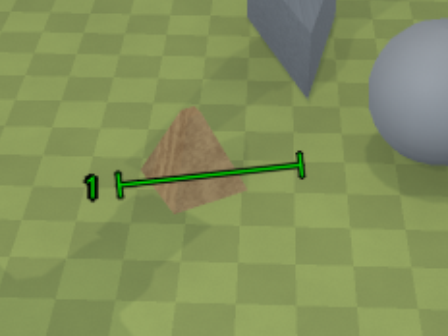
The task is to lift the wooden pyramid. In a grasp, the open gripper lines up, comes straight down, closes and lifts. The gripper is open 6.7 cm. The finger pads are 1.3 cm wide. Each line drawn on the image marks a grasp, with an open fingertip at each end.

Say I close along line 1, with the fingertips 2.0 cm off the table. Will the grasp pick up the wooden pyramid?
No
